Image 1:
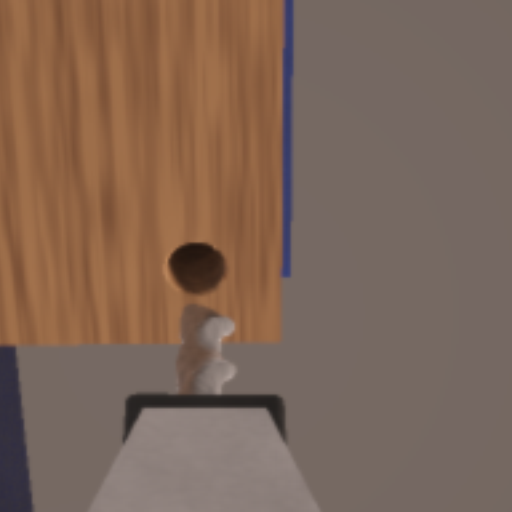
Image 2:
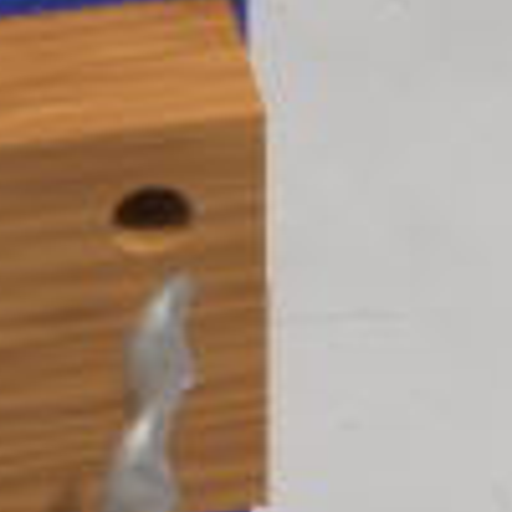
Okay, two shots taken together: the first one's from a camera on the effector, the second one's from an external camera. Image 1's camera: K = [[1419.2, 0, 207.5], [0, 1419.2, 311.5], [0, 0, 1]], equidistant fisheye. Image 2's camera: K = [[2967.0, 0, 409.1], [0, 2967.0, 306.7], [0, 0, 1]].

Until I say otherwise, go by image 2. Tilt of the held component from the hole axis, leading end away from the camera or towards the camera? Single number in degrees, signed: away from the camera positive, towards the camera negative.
3

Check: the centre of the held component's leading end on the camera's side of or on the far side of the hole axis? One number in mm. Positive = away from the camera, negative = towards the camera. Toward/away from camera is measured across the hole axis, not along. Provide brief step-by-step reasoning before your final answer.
Image 2: leading end at (170, 294), hole at (151, 219)
Image 1: leading end at (207, 320), hole at (195, 269)
Let g be the gap along the axis, d the offset away from image 2's camera, and s the offset to the right in image 2
s ≈ -0.2 mm
In image 2 it looks 6.1 mm out along the axis: 0.64 g + 0.77 d = 6.1
In image 1 it looks 1.3 mm across the axis (right is positive): -0.97 d + 0.22 s = 1.3
Solving: g = 11.2 mm, d = -1.4 mm
So: -1.4

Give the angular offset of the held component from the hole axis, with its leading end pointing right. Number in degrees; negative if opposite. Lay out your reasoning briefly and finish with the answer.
Leading end at (170, 294)
20 mm back along its center line: (142, 471)
If it were straight, that would be at (217, 467)
The difference has a component of 73.1 px left
At about 13.7 px/mm, that's 73.1 / 13.7 = 5.3 mm
Its rear end leans asin(5.3 / 20) = 15° that way, so its leading end points right
So: 15
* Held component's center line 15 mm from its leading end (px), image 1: (206, 366)
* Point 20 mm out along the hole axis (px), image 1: (193, 372)
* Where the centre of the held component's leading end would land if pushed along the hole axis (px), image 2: (146, 207)
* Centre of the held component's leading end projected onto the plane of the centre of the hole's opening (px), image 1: (208, 265)

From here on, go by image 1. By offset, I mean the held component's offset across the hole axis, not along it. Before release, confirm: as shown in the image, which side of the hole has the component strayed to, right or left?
Right

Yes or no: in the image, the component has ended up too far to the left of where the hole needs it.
No
